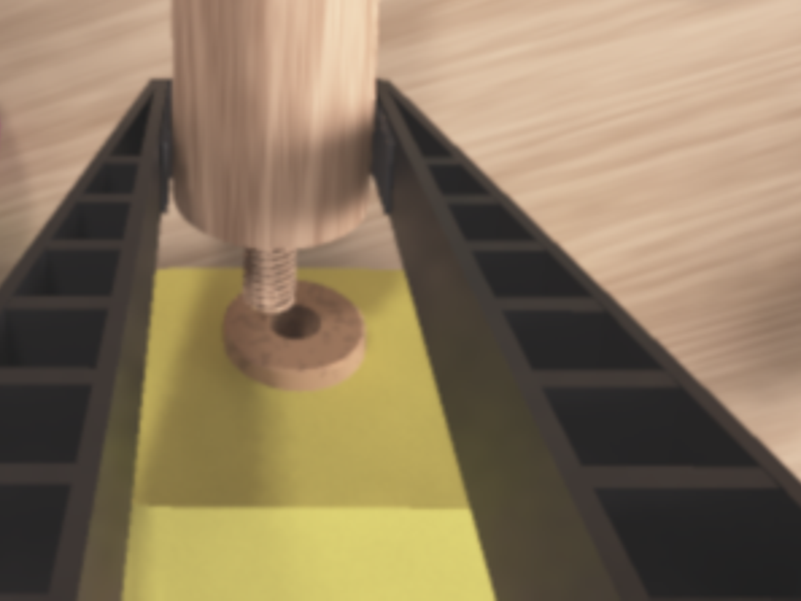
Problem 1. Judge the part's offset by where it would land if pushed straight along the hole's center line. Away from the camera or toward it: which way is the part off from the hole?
toward
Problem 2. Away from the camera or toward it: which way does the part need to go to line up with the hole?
away
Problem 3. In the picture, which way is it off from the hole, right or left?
left
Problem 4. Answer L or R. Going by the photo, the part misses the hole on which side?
L
